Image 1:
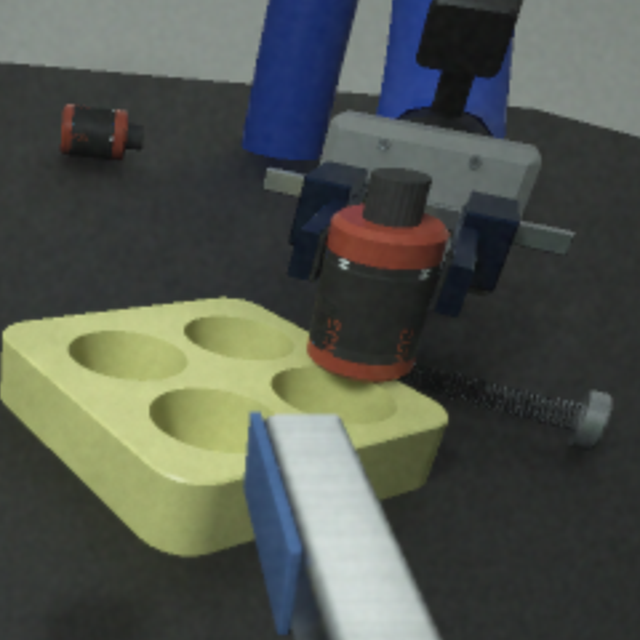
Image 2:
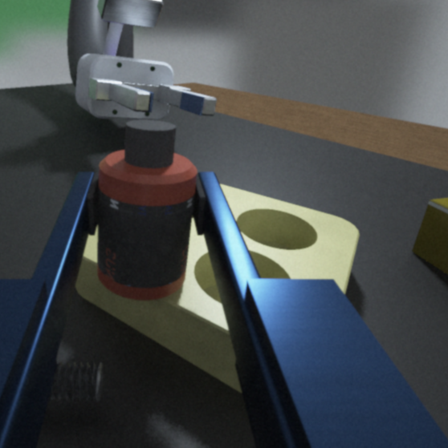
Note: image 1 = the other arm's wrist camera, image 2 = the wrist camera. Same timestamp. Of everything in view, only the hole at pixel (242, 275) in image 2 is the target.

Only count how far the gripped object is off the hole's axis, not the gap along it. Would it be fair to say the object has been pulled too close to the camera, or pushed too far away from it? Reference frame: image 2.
pulled
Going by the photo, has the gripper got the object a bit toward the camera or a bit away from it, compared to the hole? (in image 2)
A bit toward the camera, 8.2 mm.
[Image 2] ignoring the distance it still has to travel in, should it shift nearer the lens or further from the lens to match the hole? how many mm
further from the lens, 8.2 mm
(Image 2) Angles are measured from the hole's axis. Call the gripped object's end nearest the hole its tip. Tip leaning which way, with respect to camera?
Toward the camera.
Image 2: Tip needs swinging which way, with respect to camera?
Away from the camera.
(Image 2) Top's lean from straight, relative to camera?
3.7° away from the camera.
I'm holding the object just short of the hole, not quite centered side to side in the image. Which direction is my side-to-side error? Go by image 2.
Leftward.
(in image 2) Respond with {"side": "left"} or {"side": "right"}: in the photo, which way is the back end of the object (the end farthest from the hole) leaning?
{"side": "right"}
